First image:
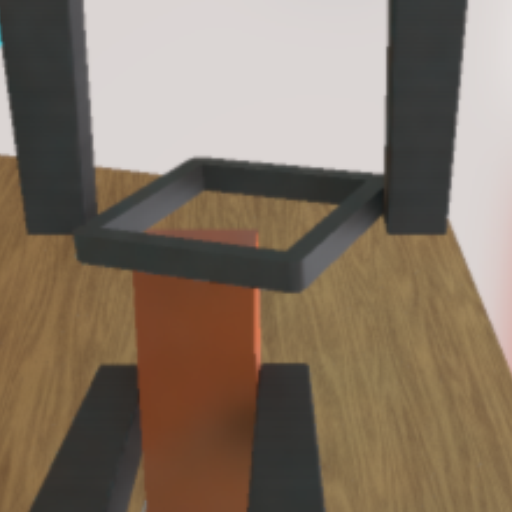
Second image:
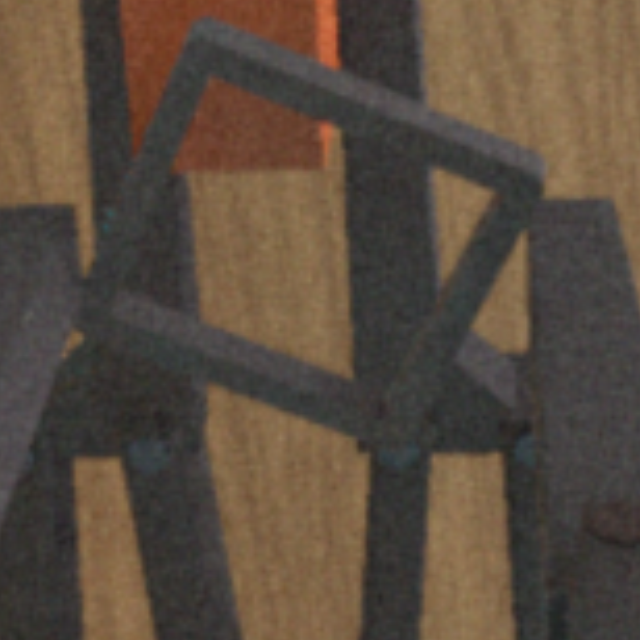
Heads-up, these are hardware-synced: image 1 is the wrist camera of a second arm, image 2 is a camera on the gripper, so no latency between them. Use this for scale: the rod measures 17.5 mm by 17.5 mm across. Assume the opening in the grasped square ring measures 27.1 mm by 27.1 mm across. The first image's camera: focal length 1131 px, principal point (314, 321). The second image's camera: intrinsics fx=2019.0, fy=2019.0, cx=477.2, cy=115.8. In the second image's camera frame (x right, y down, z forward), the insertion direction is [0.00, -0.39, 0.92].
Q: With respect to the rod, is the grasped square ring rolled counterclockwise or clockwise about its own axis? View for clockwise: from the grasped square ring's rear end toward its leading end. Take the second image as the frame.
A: Clockwise

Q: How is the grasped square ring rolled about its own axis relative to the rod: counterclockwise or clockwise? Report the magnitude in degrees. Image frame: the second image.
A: Clockwise, 24.8°

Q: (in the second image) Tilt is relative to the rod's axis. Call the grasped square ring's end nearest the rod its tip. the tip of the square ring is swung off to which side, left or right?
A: right

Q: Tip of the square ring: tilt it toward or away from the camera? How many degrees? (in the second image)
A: Away, 6.4°

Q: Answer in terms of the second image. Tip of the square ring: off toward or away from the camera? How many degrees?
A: Toward, 6.4°

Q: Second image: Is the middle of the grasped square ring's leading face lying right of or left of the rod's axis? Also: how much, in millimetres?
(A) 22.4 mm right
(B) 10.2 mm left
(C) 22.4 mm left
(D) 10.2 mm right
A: D

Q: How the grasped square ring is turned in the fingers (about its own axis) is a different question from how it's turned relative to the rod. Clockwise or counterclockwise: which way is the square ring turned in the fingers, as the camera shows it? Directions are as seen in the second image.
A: clockwise

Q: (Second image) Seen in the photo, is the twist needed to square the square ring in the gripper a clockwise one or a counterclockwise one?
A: It's a counterclockwise twist.

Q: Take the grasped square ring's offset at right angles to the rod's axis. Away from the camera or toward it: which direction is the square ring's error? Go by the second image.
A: Away from the camera.

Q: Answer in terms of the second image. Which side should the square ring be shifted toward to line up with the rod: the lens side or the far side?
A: the lens side
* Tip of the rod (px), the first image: (198, 244)
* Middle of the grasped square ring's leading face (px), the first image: (241, 231)
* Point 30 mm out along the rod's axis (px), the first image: (190, 40)
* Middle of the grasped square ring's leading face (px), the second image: (306, 230)
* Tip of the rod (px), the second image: (224, 84)
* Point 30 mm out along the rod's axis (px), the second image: (180, 232)
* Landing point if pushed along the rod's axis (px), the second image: (311, 204)
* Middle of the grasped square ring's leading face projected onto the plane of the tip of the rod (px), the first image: (242, 269)
